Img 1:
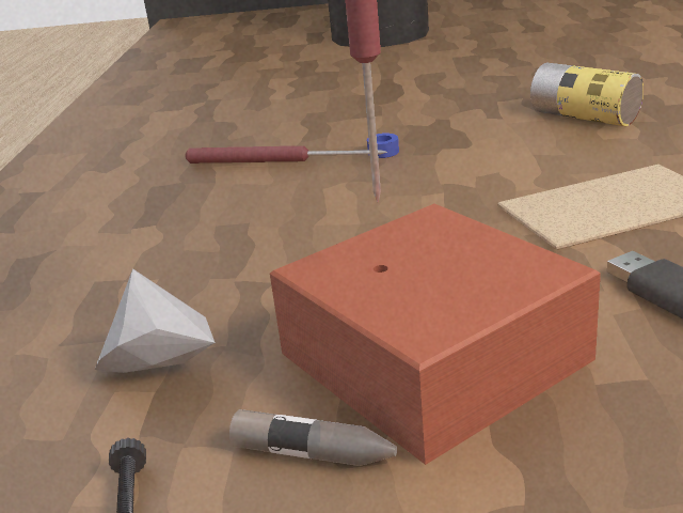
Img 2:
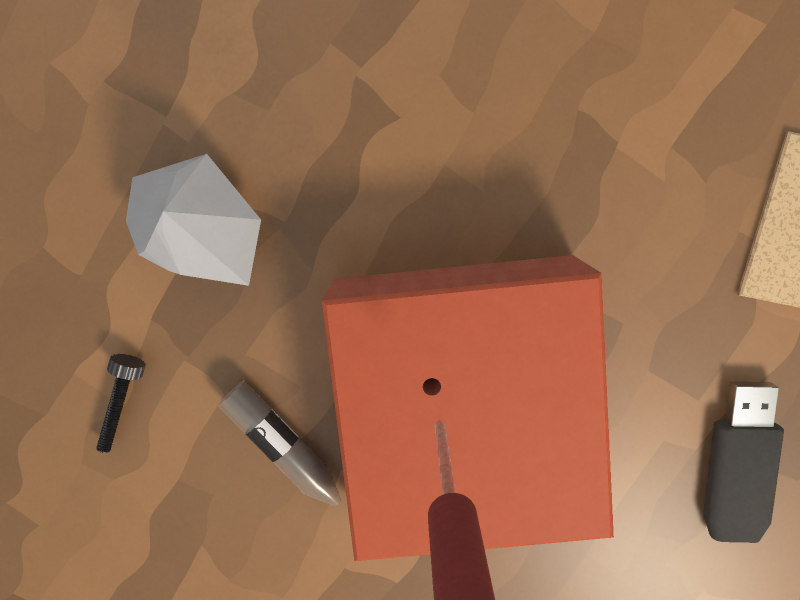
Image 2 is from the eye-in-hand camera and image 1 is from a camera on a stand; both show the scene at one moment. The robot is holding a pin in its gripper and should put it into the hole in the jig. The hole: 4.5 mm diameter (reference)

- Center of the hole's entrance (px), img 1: (380, 268)
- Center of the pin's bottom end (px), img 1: (377, 202)
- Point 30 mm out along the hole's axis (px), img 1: (372, 173)
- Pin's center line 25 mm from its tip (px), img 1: (370, 116)
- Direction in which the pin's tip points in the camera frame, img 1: [0.10, 0.88, 0.46]
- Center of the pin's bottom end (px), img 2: (438, 420)
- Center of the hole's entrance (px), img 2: (431, 386)
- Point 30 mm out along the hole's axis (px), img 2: (438, 433)
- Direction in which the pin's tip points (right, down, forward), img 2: [0.00, -0.20, 0.98]
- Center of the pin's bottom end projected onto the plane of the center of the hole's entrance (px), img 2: (434, 389)
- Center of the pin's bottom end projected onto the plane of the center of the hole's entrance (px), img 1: (383, 268)
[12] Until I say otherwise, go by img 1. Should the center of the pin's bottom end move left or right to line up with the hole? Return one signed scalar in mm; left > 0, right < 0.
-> 0.8
